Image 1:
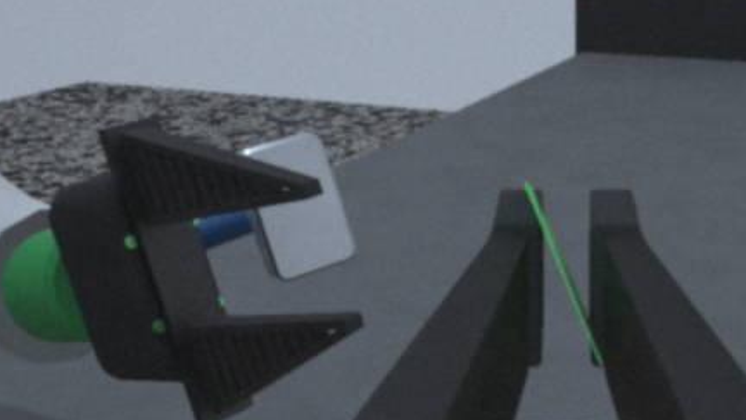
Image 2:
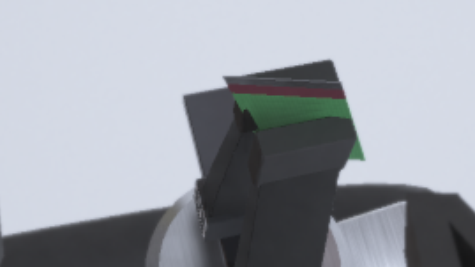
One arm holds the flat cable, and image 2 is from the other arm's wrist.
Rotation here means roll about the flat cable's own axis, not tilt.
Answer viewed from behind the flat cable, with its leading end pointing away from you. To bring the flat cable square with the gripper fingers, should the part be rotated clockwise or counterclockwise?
Clockwise

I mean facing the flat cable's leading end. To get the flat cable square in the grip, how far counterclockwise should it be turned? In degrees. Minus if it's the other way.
23

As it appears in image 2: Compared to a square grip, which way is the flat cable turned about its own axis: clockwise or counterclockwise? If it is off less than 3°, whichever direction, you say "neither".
Clockwise
